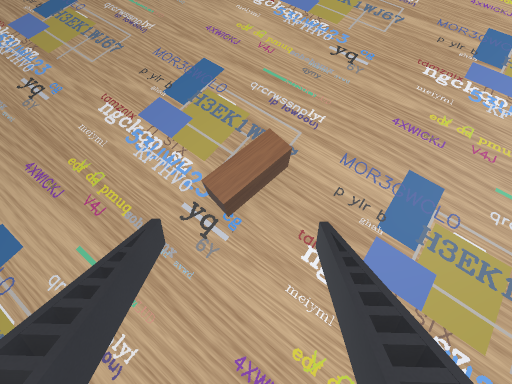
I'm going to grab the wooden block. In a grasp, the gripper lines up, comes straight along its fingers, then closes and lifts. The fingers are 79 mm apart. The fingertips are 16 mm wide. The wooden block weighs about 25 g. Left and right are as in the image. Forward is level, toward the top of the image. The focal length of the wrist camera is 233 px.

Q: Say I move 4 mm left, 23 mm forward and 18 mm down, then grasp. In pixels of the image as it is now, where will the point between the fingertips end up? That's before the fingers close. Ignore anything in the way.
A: [235, 204]

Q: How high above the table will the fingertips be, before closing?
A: 33 mm

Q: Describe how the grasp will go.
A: The fingers miss it, and close on air.
